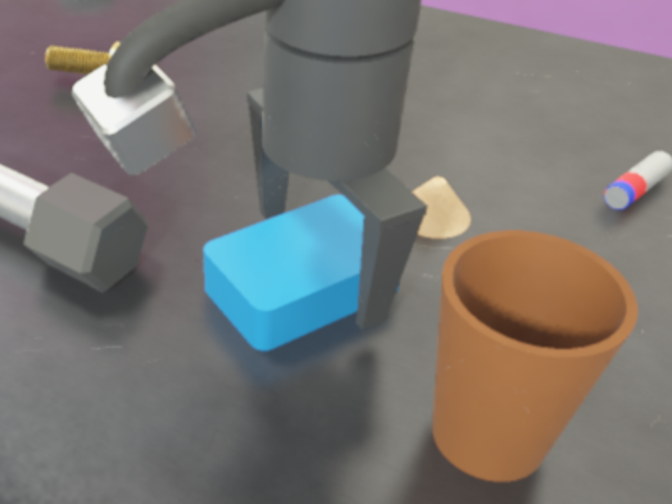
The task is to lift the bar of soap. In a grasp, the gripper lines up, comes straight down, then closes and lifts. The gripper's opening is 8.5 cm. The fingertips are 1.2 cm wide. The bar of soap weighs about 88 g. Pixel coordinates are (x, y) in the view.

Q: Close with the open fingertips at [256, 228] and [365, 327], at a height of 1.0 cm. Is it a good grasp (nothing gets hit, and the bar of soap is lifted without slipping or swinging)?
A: Yes.
